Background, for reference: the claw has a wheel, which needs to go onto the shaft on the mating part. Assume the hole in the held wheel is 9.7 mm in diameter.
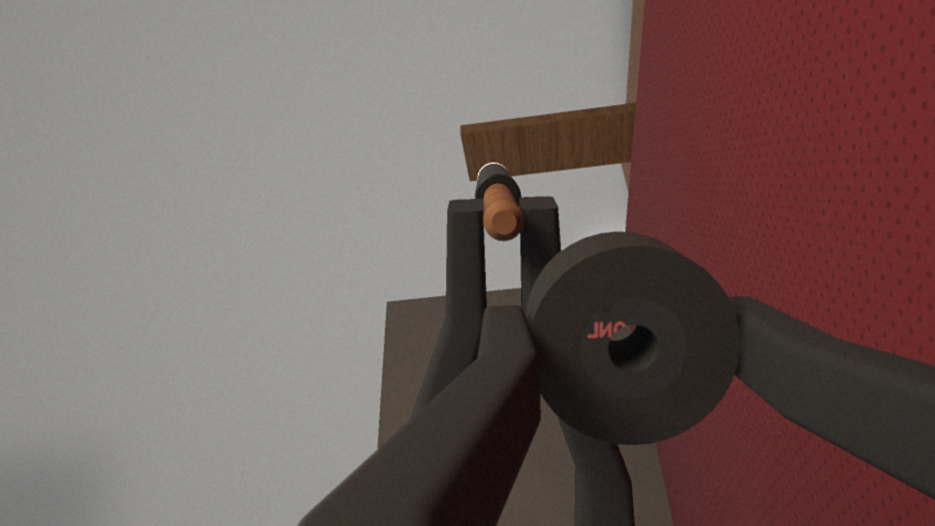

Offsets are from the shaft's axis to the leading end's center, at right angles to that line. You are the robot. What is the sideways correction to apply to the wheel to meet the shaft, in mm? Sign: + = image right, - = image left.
-25.2 mm
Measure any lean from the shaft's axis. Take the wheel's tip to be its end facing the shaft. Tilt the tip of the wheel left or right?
Left
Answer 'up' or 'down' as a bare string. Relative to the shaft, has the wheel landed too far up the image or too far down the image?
down
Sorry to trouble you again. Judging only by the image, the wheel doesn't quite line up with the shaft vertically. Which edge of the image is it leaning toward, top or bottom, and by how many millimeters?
Bottom, 21.7 mm
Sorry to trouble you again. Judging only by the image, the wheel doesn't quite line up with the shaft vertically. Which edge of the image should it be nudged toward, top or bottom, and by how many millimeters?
Top, 21.7 mm
